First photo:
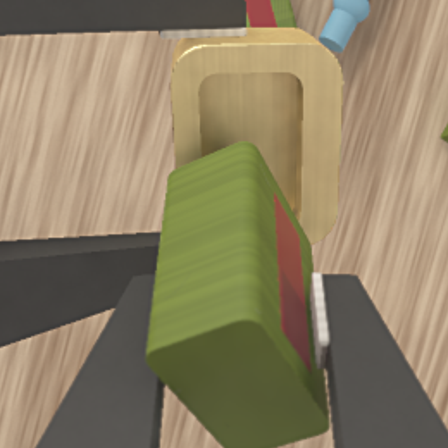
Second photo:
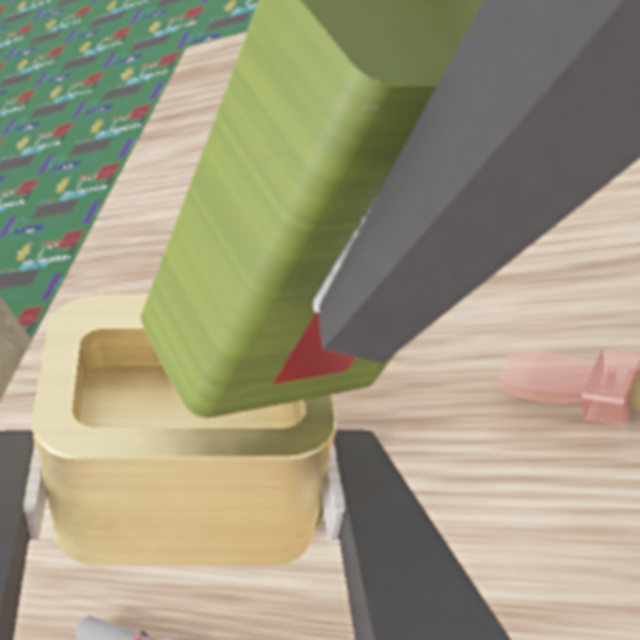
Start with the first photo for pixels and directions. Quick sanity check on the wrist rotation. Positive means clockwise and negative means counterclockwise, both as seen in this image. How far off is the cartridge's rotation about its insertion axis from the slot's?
-26.0°
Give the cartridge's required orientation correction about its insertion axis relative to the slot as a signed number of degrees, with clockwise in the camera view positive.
26.0°
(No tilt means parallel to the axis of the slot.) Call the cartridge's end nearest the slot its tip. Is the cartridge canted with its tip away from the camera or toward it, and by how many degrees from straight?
Tip toward the camera, 16.3°
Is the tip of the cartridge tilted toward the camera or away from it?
toward
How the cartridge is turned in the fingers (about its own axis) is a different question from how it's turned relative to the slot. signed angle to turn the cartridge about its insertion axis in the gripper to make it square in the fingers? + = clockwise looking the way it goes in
+26.0°
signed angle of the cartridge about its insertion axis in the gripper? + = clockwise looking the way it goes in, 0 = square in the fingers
-26.0°
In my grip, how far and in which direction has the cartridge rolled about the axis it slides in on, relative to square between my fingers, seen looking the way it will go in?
26.0° counterclockwise
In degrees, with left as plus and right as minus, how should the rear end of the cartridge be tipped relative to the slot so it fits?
-7.9°
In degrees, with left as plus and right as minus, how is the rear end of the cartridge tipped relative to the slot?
+7.9°
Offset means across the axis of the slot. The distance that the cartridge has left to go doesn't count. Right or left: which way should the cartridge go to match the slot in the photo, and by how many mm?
Right, 4.8 mm
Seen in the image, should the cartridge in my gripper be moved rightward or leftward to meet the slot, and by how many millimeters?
Rightward, 4.8 mm
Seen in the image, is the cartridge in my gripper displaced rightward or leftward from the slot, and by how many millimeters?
Leftward, 4.8 mm
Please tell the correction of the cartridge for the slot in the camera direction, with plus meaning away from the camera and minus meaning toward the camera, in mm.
-8.9 mm
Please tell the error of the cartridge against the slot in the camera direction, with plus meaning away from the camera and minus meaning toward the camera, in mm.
+8.9 mm
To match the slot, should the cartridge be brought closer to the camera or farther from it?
Closer
